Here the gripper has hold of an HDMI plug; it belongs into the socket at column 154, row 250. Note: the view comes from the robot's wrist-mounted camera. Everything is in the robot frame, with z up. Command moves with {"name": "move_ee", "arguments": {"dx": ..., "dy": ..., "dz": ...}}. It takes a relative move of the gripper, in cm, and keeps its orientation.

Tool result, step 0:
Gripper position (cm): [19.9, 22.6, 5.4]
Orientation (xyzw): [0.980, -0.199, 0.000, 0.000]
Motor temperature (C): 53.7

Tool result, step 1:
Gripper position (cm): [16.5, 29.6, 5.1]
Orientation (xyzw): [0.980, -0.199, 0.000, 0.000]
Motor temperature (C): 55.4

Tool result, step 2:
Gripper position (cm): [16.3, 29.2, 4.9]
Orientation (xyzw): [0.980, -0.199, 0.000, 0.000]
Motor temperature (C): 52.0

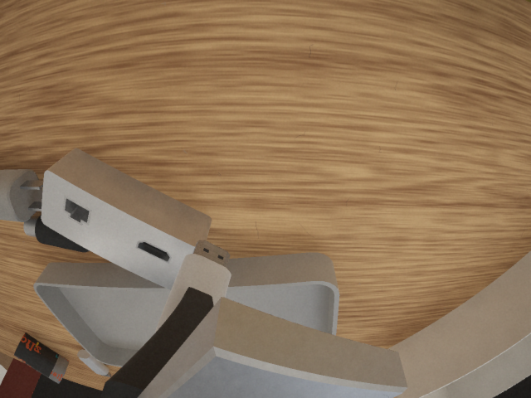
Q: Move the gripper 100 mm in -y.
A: {"name": "move_ee", "arguments": {"dx": 0.0, "dy": -10.0, "dz": 0.0}}
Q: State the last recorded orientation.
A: [0.980, -0.199, 0.000, 0.000]
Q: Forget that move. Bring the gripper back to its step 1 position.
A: {"name": "move_ee", "arguments": {"dx": 0.2, "dy": 0.4, "dz": 0.2}}
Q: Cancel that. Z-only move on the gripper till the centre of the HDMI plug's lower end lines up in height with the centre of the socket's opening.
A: {"name": "move_ee", "arguments": {"dx": 0.0, "dy": 0.0, "dz": -0.2}}
